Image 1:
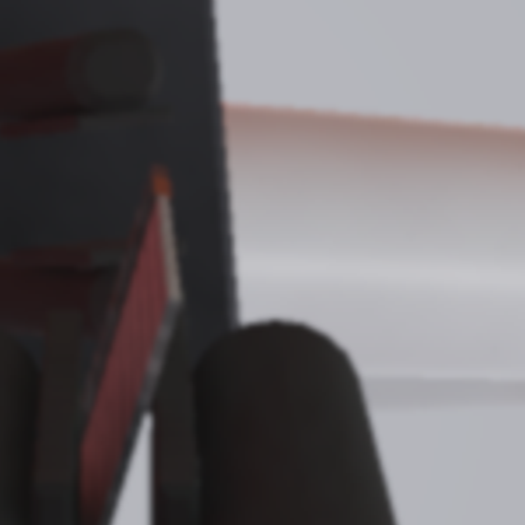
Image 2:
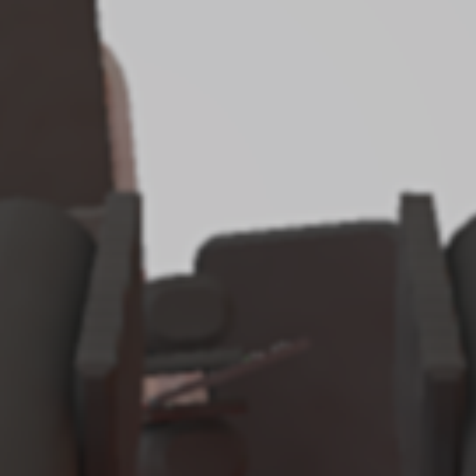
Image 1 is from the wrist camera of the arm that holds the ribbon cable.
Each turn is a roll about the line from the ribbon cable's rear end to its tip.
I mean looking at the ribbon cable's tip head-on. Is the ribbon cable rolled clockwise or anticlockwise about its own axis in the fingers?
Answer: anticlockwise

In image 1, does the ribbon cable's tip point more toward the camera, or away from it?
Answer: away

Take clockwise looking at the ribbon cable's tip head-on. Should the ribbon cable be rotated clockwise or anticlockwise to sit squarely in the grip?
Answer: clockwise
